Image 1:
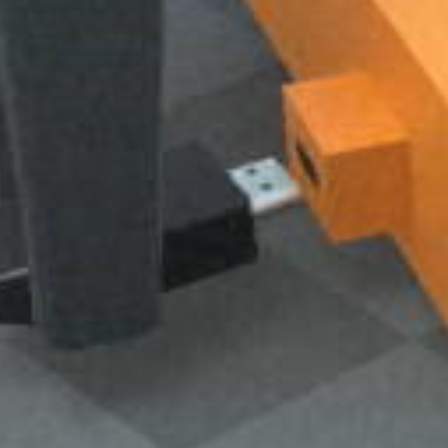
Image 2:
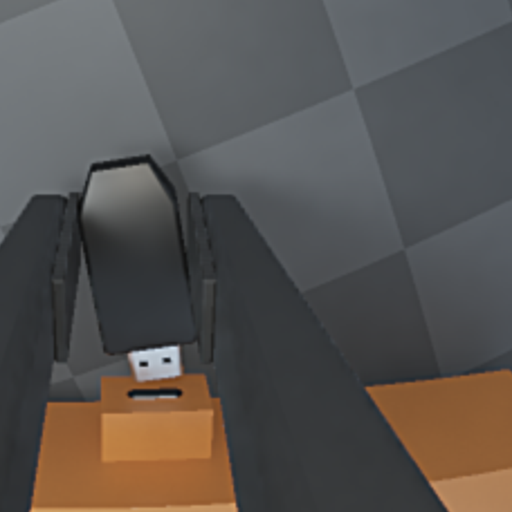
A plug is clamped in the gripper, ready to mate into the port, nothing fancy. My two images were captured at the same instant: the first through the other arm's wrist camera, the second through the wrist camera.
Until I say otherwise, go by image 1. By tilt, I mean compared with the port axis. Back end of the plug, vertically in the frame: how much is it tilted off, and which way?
6°, down

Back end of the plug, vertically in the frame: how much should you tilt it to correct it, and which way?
6°, up

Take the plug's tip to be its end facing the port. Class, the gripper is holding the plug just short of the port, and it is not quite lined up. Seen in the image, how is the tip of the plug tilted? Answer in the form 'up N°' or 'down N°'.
up 6°

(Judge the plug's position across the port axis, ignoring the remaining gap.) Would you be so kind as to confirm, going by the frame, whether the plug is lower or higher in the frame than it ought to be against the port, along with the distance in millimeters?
Lower, 1.3 mm

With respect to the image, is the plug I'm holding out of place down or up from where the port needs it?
down

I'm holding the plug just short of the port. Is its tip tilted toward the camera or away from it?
Away from the camera.

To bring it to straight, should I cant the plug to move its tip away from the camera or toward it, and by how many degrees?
Tip toward the camera, 7°

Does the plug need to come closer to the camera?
Yes.

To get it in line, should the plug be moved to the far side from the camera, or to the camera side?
To the camera side, 1.5 mm.

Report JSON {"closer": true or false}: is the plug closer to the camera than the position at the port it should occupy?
{"closer": false}
